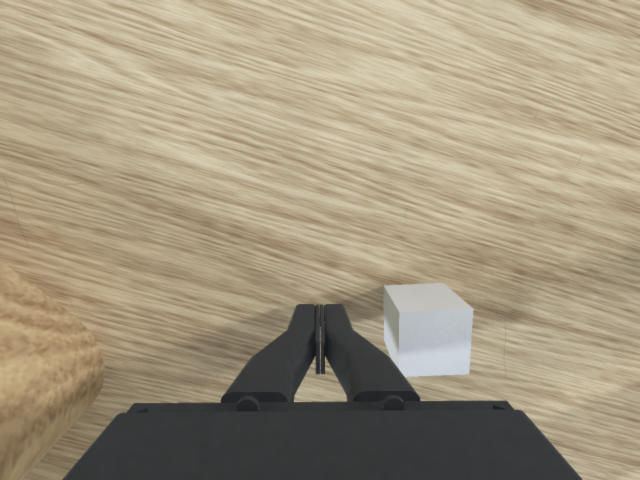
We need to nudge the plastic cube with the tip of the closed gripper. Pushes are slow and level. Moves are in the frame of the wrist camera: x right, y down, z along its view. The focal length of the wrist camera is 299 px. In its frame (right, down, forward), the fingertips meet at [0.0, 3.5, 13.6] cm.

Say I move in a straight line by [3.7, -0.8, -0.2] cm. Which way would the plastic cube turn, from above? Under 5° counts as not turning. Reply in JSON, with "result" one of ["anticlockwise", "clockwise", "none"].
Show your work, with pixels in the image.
The push goes from [319, 317] to [402, 300].
In the image, it goes mostly right.
The center of mass is at [422, 326]. Projected to the push's height, it's at [416, 316].
The push's line passes above the center of mass.
Pushing right, above the center of mass, turns it clockwise.
Answer: {"result": "clockwise"}
